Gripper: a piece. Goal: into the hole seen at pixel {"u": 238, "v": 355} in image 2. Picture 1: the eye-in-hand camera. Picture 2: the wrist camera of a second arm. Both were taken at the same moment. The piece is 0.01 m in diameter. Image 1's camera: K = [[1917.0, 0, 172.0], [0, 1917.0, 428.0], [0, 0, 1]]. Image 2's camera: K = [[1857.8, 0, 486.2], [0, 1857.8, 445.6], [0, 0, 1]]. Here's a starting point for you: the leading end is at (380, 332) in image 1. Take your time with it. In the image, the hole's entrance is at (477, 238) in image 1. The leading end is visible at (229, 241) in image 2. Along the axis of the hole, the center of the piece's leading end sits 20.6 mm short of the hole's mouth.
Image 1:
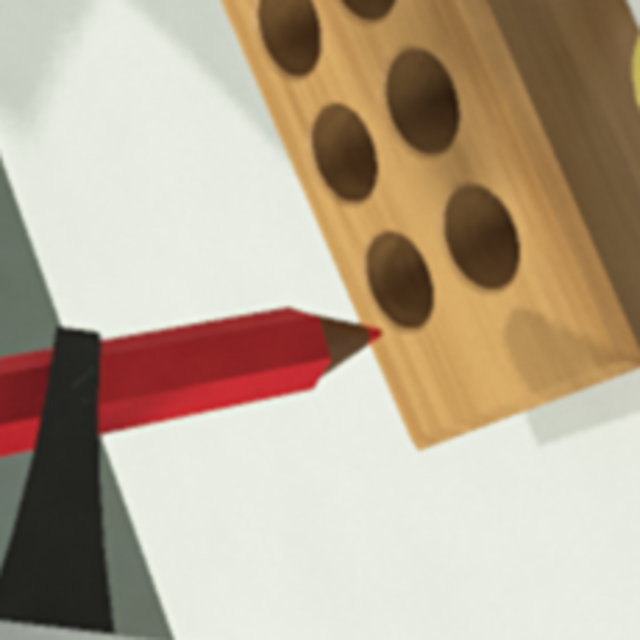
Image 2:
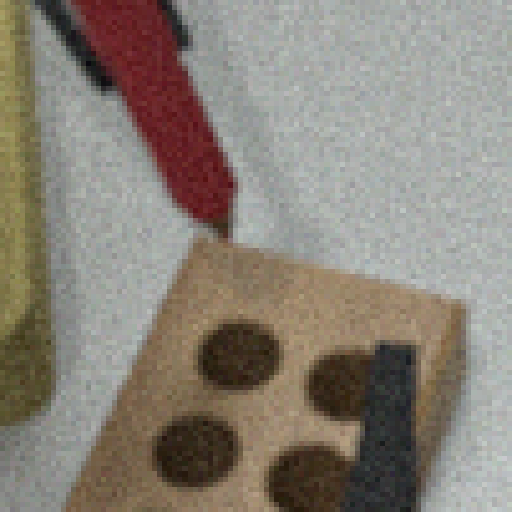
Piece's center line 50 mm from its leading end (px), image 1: (21, 402)
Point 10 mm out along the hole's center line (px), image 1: (417, 261)
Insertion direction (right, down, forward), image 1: [0.80, -0.33, 0.50]
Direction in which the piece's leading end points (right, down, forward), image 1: [0.79, -0.17, 0.59]
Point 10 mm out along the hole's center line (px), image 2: (232, 318)
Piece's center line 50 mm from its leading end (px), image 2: (126, 28)
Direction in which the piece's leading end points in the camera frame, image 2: [0.14, 0.44, 0.89]
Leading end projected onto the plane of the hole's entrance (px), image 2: (242, 321)
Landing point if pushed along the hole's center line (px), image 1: (506, 281)

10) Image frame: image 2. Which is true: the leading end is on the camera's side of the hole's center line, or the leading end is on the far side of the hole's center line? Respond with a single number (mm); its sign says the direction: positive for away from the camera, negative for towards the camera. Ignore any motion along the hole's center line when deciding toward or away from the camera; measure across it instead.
6.4

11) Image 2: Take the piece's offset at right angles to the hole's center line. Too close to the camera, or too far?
Too far.

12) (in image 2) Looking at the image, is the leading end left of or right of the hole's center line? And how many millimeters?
Right, 1.4 mm

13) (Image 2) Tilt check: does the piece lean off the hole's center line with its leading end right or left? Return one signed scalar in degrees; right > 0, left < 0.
9.8

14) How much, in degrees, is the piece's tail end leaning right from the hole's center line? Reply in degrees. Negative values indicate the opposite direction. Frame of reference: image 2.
-9.8

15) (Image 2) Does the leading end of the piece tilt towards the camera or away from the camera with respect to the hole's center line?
Away

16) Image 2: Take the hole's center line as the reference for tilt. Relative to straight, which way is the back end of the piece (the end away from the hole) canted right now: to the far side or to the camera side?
Camera side
